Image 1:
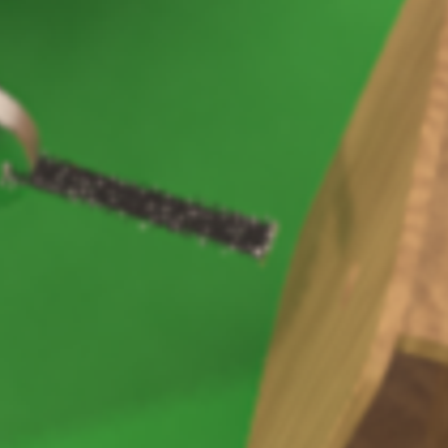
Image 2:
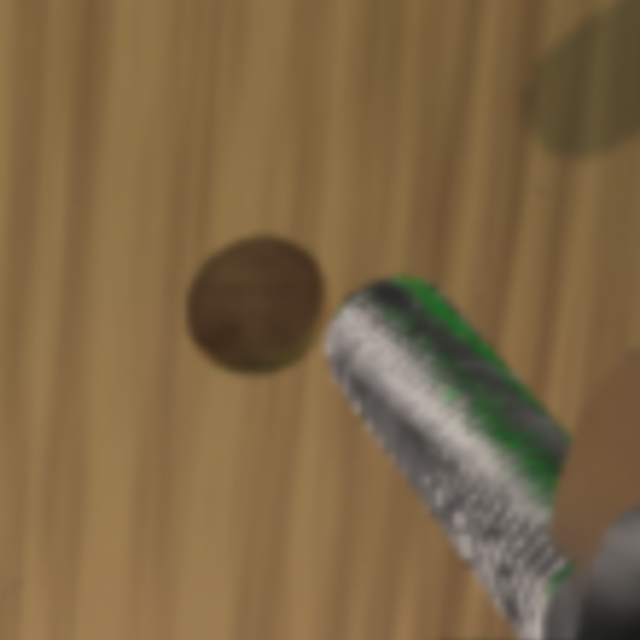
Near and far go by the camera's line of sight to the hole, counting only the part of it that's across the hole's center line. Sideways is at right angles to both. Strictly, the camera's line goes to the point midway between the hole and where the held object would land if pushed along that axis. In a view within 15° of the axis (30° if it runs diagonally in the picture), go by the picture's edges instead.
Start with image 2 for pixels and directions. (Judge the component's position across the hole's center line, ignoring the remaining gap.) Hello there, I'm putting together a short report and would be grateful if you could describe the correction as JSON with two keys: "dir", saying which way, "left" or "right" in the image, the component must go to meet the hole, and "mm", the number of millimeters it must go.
{"dir": "left", "mm": 3.6}

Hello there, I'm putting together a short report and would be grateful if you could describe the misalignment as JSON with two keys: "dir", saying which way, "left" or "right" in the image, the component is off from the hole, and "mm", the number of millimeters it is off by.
{"dir": "right", "mm": 3.6}

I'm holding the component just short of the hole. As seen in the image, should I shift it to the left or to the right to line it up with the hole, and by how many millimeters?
To the left, 3.6 mm

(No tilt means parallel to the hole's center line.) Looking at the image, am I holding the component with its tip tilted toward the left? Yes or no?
Yes

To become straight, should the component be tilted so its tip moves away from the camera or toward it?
It should be tilted so its tip moves away from the camera.

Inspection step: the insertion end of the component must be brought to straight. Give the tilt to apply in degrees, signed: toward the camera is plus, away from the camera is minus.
-2°
